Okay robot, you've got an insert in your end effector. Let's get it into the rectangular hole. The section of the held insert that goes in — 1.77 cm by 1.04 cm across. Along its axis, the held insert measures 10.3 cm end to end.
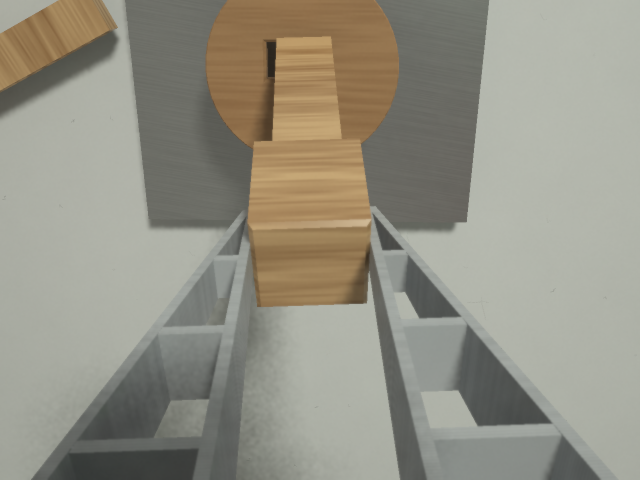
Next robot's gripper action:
Swing the insert's tail end 2.9° to the left and 18.7° toward the top of the picture, pivoting on its leading end. Shift the insert 3.5 mm to the left and 3.5 mm toward the bottom of the picture. Then guide it straight in.

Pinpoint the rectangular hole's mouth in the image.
(294, 61)

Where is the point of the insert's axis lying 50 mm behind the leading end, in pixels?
(306, 134)

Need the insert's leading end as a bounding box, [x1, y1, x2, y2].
[276, 36, 331, 67]

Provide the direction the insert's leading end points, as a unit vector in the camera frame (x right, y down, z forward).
[-0.03, -0.67, 0.75]

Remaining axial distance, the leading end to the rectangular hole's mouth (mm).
Unclear from nearly end-on: about 0 to 14 mm. A look from the side would help.

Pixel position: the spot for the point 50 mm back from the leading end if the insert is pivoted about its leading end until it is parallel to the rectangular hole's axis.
(296, 75)

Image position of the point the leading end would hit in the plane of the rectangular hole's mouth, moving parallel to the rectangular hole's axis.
(304, 50)

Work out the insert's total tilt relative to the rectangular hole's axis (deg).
19.0°

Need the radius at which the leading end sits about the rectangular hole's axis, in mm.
5.0 mm
